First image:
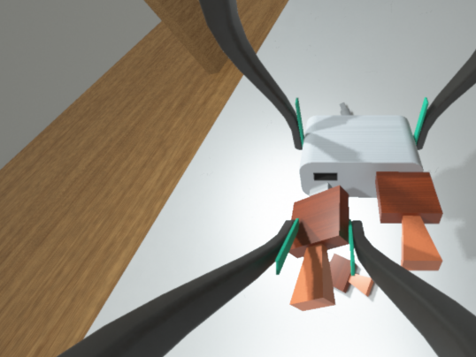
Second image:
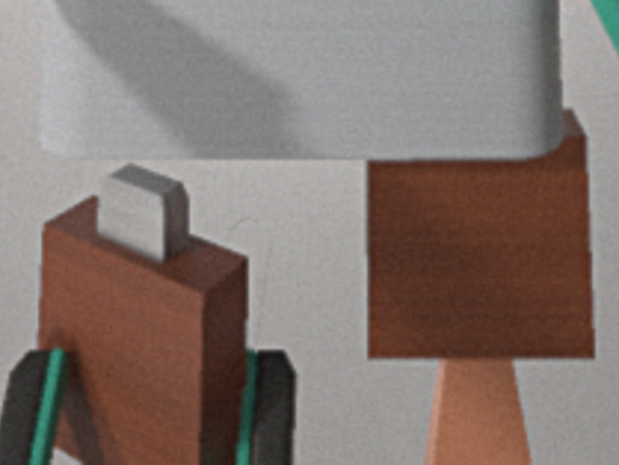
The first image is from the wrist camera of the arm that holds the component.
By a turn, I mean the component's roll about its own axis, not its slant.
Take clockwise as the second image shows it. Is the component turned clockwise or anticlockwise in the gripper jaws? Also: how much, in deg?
clockwise, 31°
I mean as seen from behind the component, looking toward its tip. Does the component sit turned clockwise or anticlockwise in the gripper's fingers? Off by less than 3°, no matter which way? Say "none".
anticlockwise
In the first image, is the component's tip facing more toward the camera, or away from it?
away
